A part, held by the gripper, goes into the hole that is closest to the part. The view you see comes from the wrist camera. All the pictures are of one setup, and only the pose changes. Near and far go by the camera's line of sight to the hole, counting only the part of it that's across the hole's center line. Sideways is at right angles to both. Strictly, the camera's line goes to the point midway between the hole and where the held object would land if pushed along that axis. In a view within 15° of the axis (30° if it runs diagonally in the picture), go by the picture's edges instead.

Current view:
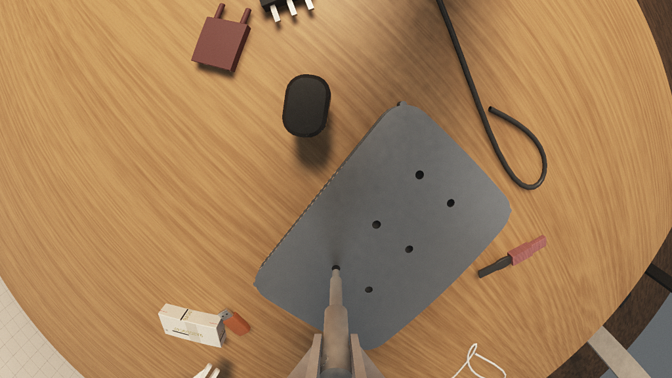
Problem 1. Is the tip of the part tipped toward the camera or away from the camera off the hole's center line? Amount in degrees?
0°

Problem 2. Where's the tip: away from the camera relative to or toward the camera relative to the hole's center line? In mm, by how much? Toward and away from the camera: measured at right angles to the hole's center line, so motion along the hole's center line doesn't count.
0.0 mm

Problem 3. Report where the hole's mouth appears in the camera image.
(336, 268)

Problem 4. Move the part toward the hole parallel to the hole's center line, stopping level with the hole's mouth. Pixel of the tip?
(336, 268)

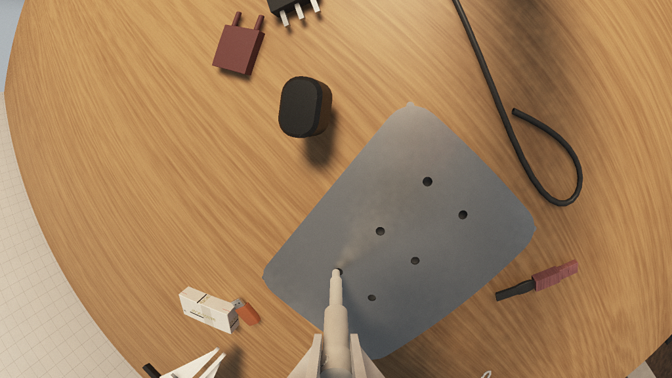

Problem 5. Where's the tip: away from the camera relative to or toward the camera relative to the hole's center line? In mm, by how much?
toward, 0.3 mm

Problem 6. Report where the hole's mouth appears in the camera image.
(338, 271)

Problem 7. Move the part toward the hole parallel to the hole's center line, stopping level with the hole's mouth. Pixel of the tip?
(336, 270)
